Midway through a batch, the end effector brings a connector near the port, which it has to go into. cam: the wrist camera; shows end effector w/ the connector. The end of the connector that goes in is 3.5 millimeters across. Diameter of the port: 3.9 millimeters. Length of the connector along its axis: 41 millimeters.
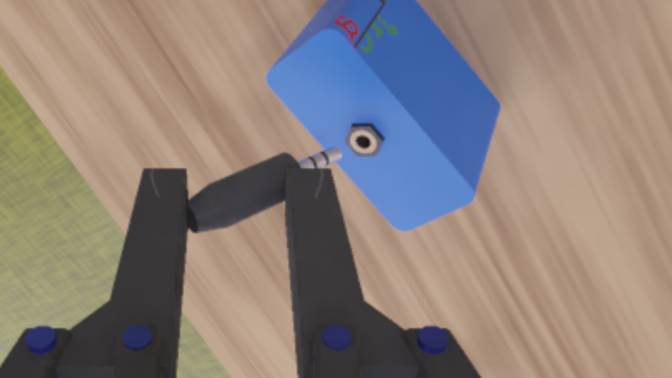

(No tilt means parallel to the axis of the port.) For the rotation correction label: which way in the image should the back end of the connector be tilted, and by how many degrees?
Right, 29°
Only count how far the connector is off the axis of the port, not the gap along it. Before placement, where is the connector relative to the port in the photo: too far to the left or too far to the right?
It's too far to the left.
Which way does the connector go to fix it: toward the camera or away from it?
Away from the camera, 2.1 mm.
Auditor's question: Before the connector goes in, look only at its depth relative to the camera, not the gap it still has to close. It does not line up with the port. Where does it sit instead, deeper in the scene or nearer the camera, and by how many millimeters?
Nearer the camera, 2.1 mm
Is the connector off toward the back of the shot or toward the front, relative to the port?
Toward the front
